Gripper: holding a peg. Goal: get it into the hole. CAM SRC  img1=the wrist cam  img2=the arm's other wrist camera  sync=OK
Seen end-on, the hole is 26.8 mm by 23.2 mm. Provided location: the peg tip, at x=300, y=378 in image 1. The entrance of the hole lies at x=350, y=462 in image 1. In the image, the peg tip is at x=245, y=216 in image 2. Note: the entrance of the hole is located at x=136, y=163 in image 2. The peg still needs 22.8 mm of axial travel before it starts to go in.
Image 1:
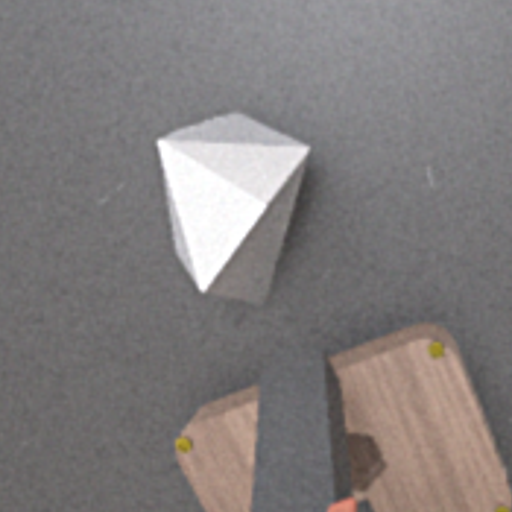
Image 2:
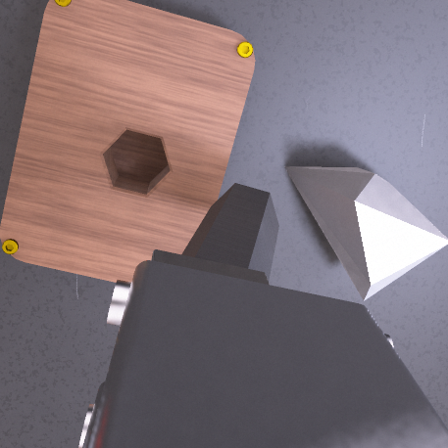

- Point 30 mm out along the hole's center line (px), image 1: x=341, y=503
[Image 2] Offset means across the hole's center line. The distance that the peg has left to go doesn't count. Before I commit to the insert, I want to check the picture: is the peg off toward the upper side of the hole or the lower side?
It's off toward the lower side in the picture.
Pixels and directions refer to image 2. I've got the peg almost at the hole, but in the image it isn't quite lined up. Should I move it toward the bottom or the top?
top
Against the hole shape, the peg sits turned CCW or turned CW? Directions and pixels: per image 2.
CCW
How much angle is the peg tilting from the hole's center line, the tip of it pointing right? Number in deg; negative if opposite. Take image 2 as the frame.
13
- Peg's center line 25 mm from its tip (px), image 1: x=301, y=420
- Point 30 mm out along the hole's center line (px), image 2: x=128, y=182
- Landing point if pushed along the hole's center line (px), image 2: x=239, y=198
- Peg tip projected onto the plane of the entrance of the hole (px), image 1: x=310, y=355
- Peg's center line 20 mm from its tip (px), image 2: x=237, y=235
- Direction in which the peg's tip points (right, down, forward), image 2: [0.16, -0.22, 0.96]
